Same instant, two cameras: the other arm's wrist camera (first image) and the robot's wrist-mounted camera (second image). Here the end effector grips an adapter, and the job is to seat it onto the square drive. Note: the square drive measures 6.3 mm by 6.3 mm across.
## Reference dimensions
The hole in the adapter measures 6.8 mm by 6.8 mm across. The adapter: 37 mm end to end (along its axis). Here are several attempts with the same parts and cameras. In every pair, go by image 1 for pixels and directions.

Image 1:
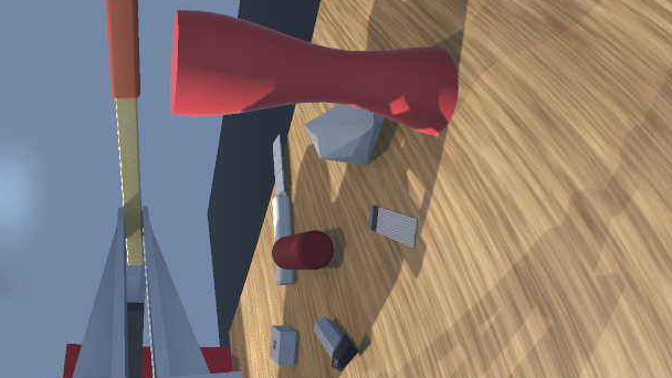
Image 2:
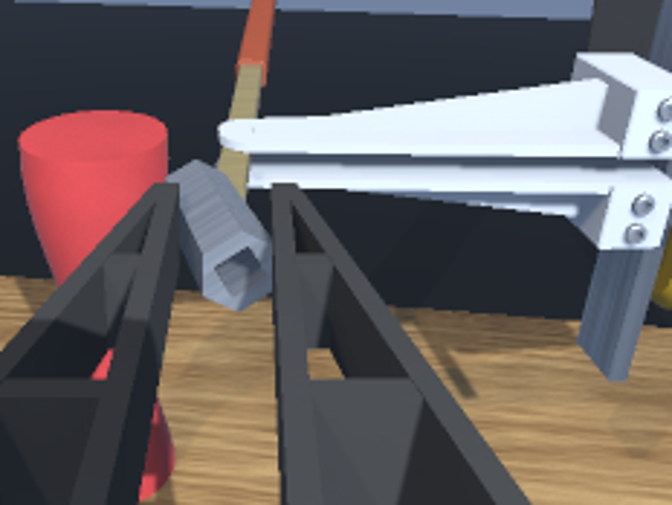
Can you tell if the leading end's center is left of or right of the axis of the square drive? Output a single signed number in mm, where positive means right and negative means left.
-1.0

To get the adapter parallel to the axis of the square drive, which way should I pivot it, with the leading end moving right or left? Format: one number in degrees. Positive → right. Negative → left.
-8

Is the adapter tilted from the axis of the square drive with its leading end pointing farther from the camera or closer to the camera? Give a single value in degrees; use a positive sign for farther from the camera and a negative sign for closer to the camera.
18

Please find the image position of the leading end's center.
(132, 251)

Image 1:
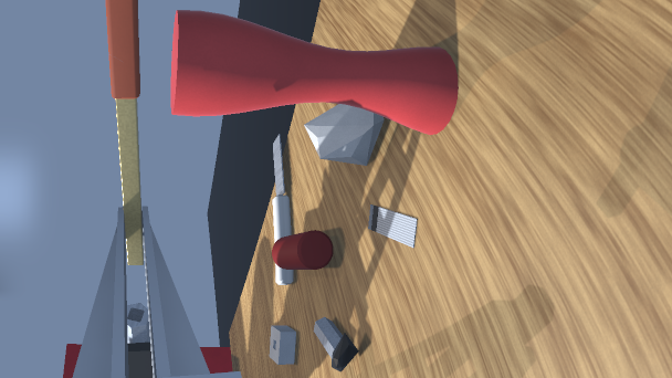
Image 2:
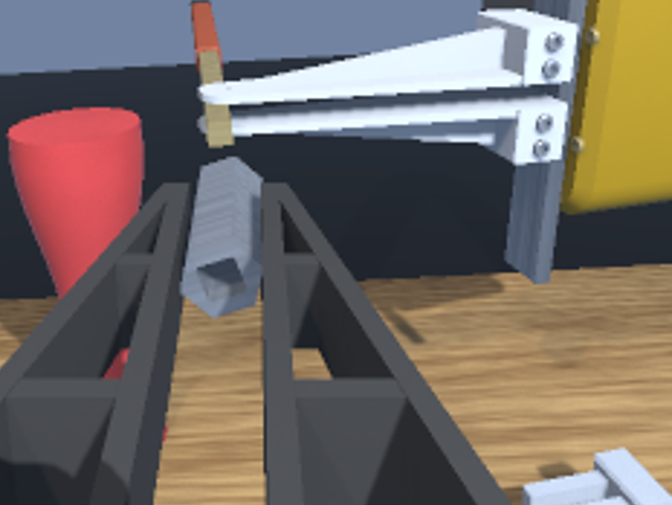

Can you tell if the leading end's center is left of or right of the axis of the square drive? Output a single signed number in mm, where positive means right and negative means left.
-1.7

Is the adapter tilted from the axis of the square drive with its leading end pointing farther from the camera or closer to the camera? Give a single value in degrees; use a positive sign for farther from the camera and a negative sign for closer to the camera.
-5

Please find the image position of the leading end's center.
(135, 314)

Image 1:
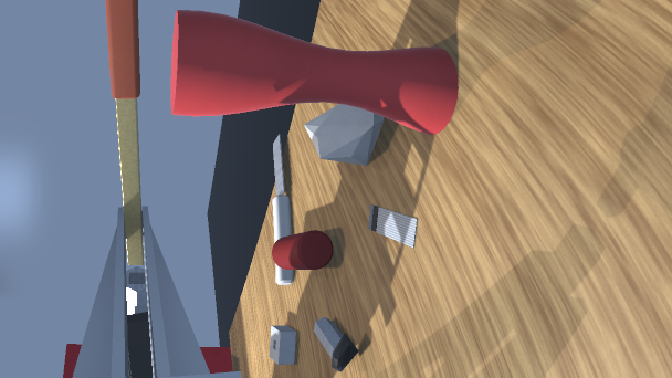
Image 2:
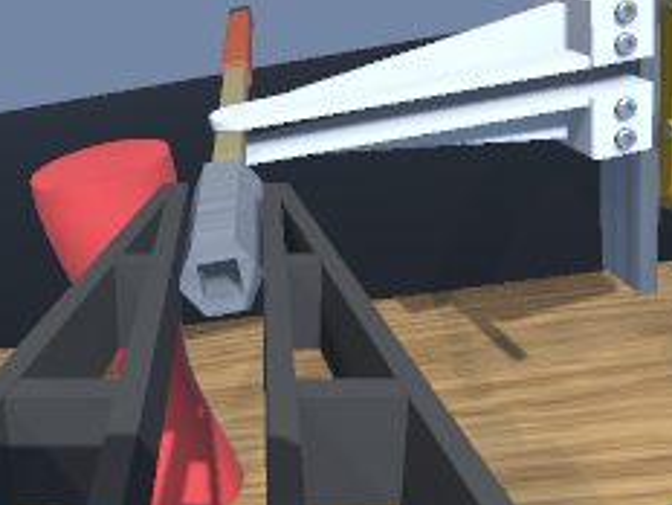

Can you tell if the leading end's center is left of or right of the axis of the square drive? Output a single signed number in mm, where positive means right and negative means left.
-0.1

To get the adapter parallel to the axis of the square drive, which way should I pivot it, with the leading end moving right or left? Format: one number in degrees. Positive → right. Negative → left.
0

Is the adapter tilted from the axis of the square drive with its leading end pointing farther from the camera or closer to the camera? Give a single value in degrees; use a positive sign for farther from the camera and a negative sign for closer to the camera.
0

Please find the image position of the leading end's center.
(136, 278)

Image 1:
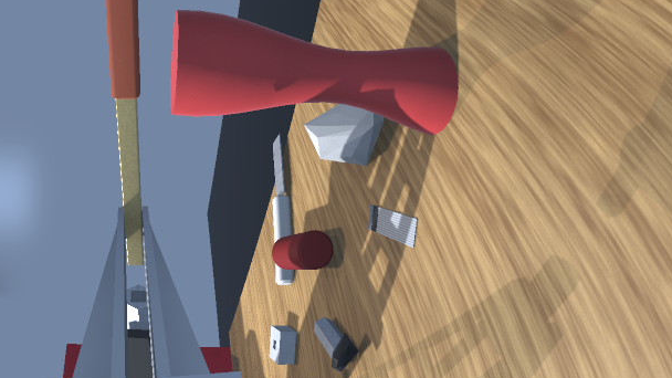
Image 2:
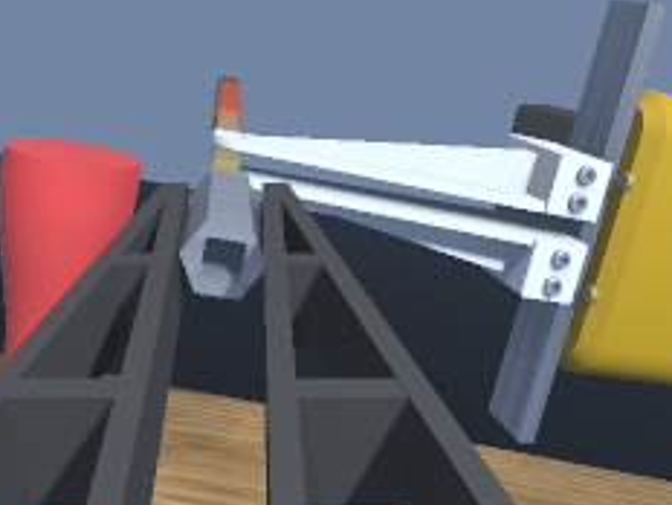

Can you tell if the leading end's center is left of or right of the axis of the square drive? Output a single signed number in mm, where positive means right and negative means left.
0.1

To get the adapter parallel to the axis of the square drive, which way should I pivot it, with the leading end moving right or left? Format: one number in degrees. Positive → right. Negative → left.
0

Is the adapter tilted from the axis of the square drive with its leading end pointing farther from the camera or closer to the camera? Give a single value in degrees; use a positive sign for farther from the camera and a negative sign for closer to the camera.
0

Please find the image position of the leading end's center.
(138, 296)

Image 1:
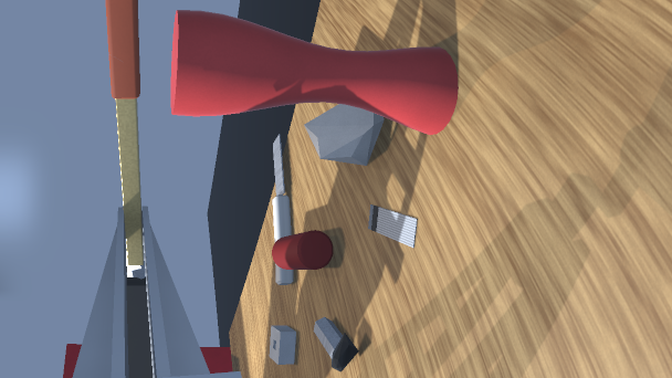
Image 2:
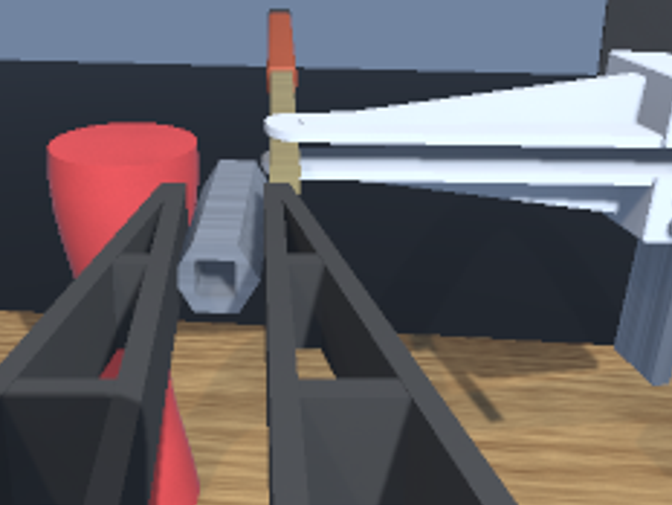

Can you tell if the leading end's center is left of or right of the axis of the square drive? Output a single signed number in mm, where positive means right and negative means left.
2.3

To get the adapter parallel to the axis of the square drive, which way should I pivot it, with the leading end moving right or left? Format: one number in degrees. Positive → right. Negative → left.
0

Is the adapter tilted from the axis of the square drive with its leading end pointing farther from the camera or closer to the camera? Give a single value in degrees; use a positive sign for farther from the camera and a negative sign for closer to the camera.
-3

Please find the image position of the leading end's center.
(140, 243)
